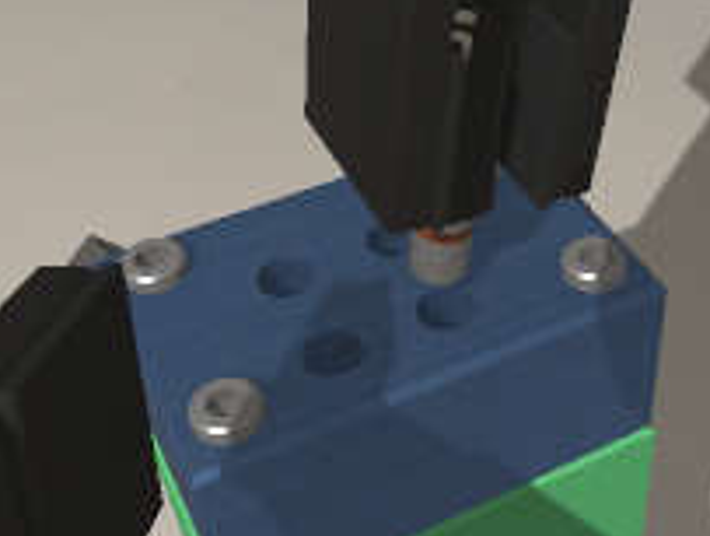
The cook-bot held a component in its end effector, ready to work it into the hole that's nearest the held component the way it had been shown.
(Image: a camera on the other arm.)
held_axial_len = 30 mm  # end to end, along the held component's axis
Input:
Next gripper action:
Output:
Swing the component's back end 8° left and 4° to the near side, pivoting on its tip. Move the component 0.5 mm right and 2.6 mm to the near side. Then push it straight in.

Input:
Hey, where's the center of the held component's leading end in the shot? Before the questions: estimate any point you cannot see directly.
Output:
(437, 267)

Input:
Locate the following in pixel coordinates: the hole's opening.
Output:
(445, 308)

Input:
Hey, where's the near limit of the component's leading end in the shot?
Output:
(439, 285)

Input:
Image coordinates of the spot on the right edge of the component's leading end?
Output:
(467, 268)

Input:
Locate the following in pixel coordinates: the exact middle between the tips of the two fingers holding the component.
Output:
(444, 161)

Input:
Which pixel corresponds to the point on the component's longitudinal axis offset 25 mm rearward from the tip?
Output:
(465, 39)

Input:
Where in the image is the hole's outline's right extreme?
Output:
(475, 306)

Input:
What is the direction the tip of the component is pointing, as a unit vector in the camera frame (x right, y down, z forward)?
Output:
[-0.15, 0.76, 0.64]

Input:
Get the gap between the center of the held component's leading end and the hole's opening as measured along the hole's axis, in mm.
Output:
3.2 mm

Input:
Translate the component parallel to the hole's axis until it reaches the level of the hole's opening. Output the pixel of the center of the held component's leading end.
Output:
(439, 290)

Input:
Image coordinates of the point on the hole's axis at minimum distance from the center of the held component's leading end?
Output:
(444, 284)
